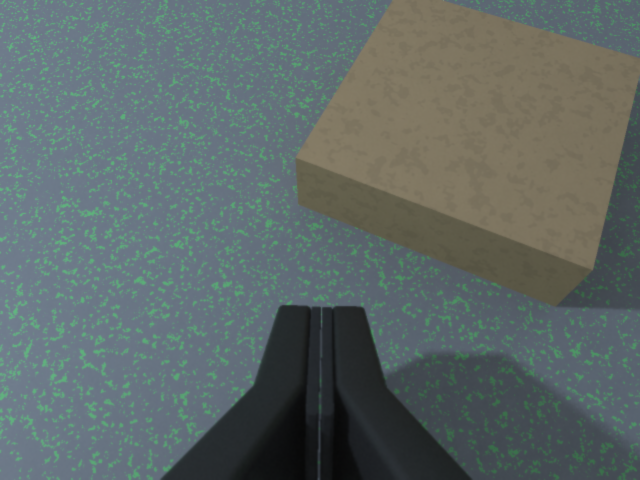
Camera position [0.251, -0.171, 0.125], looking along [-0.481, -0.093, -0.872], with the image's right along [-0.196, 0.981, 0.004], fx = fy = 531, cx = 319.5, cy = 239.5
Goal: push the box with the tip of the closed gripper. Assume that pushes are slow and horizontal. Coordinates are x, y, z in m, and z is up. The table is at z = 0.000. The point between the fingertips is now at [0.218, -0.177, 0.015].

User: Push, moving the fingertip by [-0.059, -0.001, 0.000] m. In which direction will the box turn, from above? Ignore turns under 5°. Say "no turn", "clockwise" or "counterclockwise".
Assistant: clockwise
